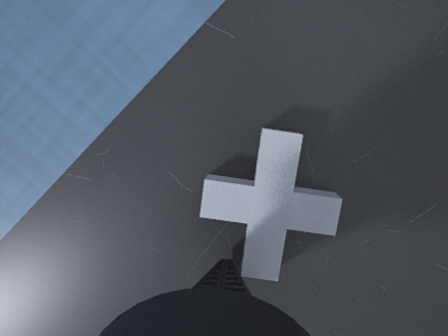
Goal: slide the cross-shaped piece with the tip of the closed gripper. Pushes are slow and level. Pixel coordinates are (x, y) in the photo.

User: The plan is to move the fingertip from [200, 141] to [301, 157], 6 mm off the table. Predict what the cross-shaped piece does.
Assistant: It slides, and turns clockwise by about 35° (seen from above).
